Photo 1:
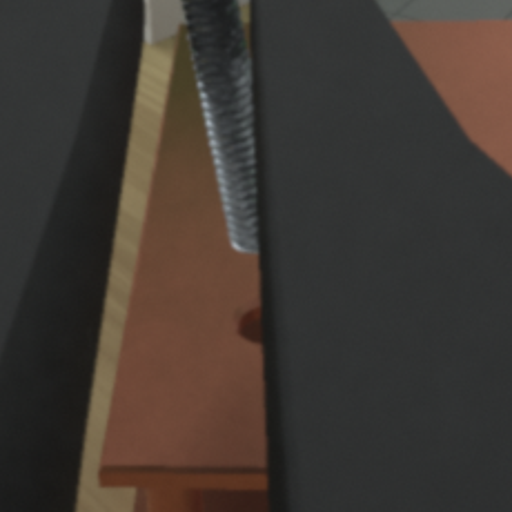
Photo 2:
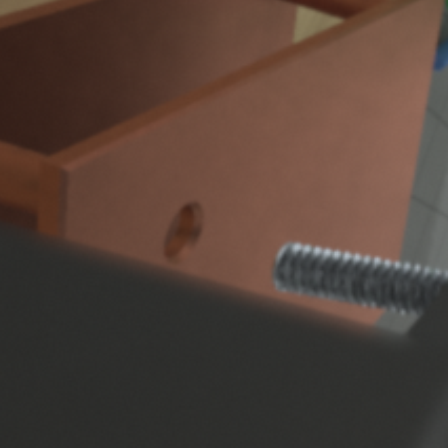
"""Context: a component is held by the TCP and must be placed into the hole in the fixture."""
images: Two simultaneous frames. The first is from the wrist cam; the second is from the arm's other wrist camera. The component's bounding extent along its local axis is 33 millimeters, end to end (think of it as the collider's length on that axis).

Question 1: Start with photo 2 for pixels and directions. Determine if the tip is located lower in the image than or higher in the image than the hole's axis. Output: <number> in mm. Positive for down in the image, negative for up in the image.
0.3

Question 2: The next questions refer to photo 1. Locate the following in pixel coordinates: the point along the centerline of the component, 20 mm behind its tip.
(219, 47)

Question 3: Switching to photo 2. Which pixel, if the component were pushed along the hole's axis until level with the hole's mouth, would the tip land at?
(175, 233)

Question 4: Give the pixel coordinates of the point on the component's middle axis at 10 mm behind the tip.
(385, 284)

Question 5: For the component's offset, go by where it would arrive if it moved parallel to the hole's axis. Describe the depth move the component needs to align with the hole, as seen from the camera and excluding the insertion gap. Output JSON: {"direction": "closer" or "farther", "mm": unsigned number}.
{"direction": "farther", "mm": 1.5}

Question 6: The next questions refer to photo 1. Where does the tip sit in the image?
(257, 237)

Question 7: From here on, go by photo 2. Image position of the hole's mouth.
(184, 233)

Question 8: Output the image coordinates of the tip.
(283, 266)

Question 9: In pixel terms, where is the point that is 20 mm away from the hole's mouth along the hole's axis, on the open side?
(384, 293)

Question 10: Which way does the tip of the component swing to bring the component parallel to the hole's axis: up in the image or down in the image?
up

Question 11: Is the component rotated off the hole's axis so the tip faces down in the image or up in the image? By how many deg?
down, 6.4°

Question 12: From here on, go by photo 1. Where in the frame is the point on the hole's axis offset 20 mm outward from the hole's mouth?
(261, 139)

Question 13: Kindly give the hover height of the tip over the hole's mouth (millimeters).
10.5 mm

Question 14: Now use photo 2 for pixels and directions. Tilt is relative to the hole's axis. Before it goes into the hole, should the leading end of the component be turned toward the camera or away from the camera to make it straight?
toward

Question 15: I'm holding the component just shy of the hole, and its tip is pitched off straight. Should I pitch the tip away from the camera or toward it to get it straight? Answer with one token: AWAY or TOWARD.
TOWARD

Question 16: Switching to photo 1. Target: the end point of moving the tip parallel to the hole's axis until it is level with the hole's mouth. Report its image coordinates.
(259, 331)

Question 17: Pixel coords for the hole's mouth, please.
(266, 320)
